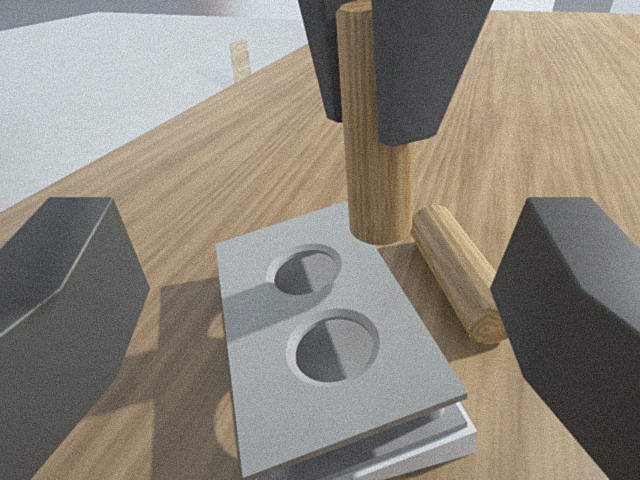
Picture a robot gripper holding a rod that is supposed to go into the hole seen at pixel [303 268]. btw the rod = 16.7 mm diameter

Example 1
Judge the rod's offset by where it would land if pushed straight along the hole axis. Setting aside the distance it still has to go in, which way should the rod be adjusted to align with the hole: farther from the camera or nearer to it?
Farther
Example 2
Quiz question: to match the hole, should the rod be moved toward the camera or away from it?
Away from it
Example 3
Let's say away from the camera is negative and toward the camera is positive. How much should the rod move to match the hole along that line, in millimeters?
-3.6 mm
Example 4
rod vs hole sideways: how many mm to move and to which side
23.7 mm, left
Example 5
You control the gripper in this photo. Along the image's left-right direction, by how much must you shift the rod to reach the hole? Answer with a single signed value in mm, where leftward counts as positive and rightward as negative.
+23.7 mm
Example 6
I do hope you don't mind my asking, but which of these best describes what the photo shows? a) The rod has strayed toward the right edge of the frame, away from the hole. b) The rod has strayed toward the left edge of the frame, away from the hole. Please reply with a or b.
a
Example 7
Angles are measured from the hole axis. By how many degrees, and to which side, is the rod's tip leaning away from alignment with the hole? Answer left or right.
7 degrees, left
